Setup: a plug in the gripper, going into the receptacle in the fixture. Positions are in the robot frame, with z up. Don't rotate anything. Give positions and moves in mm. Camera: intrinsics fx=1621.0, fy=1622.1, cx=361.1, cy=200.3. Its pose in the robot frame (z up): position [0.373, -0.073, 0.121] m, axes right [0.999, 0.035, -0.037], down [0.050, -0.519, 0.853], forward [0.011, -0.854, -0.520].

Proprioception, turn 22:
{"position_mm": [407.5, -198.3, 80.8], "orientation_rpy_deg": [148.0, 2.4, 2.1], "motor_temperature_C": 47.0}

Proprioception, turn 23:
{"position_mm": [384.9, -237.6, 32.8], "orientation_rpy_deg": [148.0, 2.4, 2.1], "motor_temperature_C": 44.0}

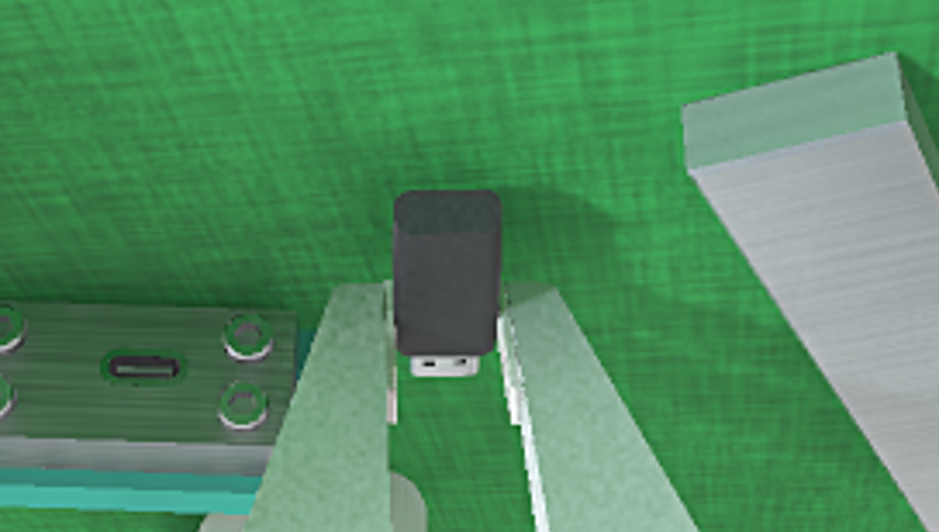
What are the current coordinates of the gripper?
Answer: [384.9, -237.6, 32.8]

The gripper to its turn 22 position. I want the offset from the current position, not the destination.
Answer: [22.6, 39.3, 48.0]
